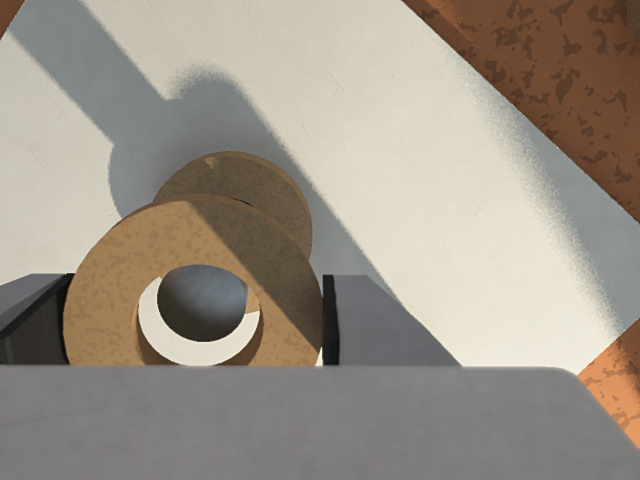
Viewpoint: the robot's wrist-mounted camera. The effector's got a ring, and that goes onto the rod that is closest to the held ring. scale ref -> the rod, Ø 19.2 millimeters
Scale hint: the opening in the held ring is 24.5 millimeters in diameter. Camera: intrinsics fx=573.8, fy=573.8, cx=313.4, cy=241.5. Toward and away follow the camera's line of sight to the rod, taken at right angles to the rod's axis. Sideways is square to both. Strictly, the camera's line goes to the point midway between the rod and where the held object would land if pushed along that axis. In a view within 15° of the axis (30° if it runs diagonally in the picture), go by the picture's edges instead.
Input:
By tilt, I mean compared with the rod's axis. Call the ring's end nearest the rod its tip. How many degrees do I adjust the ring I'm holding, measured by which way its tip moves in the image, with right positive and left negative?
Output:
6°
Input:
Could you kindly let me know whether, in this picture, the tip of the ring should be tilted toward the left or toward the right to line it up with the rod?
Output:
The tip should be tilted toward the right.
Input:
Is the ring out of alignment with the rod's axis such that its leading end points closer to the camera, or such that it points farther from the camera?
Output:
farther
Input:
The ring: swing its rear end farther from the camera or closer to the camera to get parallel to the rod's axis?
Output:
farther
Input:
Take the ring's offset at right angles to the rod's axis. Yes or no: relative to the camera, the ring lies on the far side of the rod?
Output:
No
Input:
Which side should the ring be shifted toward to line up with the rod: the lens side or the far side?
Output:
the far side
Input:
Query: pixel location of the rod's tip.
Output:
[201, 302]
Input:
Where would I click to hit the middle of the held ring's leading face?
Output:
[200, 310]
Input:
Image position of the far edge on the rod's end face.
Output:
[185, 338]
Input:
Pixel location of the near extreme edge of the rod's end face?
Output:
[218, 264]
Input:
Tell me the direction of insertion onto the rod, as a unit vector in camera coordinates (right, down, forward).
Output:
[-0.01, -0.30, 0.95]
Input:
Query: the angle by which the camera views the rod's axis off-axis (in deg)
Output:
26
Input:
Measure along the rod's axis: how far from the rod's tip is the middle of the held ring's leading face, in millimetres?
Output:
5.8 mm
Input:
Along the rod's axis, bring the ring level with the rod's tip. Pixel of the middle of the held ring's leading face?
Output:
[205, 299]
